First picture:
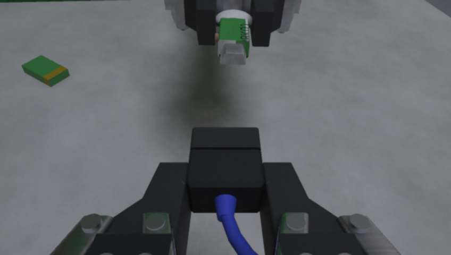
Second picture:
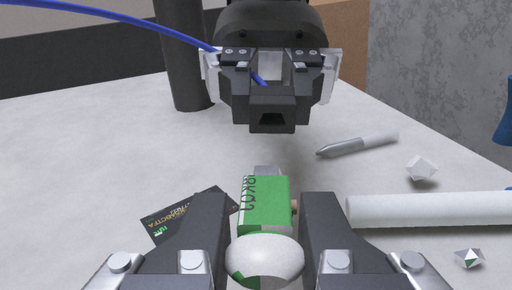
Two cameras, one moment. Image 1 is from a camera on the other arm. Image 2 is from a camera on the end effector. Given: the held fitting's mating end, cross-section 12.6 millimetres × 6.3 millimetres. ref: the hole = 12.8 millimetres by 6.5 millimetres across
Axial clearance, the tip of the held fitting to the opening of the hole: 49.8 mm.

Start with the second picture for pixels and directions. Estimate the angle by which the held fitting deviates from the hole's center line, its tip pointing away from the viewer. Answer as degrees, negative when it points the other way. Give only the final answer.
2

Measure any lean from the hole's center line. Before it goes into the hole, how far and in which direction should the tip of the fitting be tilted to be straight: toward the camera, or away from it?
2° toward the camera

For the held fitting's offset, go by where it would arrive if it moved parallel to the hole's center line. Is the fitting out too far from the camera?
No

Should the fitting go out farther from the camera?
Yes

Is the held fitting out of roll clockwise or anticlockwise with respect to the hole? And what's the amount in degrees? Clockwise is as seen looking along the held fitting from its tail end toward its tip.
2° anticlockwise

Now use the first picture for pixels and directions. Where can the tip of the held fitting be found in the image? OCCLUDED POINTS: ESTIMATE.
[233, 58]

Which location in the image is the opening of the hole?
[225, 143]

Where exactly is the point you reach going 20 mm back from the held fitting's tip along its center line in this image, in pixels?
[233, 37]

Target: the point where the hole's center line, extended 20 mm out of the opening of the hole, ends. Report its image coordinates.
[225, 107]

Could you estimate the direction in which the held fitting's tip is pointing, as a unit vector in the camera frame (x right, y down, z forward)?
[-0.03, 0.71, -0.70]

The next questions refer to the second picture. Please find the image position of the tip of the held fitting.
[266, 172]

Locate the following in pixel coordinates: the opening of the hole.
[272, 119]

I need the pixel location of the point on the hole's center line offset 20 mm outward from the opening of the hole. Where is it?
[273, 140]

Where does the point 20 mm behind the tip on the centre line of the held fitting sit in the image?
[265, 209]

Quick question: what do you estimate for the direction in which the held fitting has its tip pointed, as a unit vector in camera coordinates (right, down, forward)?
[0.04, -0.50, 0.86]

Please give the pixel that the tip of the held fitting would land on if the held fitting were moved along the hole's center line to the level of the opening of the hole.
[265, 110]

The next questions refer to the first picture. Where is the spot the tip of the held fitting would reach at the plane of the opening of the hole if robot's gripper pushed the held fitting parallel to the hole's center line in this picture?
[236, 134]

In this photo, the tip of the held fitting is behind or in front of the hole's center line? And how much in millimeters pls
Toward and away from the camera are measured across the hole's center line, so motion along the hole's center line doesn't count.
4 mm in front

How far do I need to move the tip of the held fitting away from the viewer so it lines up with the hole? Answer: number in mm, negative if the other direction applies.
4
